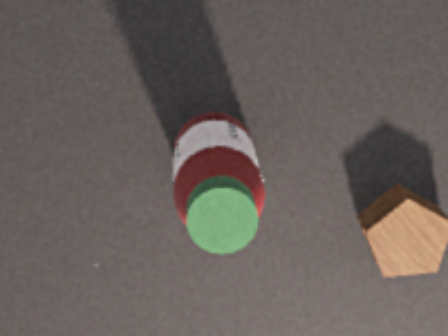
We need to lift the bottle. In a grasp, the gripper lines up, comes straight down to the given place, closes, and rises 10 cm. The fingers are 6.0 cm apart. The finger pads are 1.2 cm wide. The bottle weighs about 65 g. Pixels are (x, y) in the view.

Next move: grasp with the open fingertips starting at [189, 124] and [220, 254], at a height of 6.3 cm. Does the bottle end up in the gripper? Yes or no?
Yes
